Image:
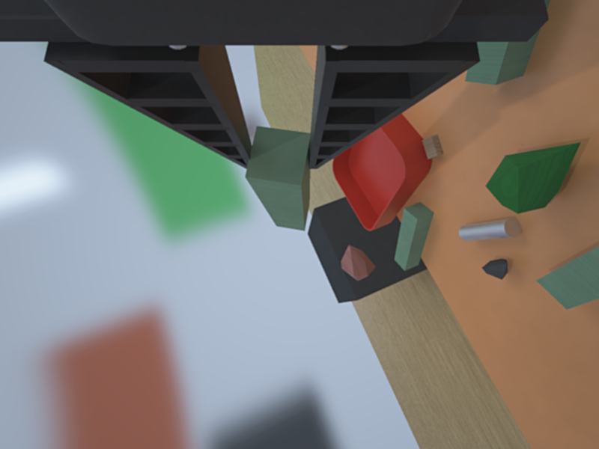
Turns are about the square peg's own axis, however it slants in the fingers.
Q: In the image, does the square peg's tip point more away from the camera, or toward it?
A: away

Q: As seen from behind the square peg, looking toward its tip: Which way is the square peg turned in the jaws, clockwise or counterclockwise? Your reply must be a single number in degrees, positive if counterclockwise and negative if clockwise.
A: -10

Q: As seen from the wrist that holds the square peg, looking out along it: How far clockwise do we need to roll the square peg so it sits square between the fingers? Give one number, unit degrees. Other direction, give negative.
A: -10
